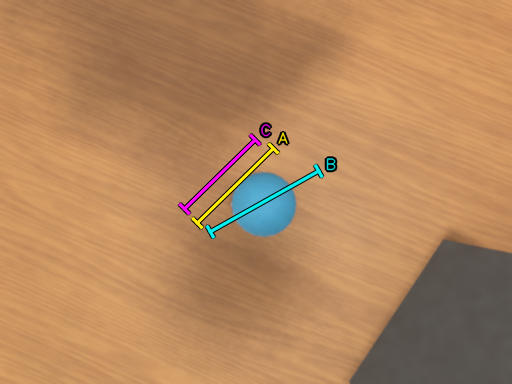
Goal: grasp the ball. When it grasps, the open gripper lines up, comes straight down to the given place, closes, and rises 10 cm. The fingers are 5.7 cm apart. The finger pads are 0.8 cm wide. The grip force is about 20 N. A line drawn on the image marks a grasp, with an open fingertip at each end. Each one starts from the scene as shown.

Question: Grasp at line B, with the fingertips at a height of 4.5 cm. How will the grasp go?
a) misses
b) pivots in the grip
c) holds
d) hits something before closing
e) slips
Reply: a

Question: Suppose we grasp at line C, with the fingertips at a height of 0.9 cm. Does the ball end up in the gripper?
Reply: No
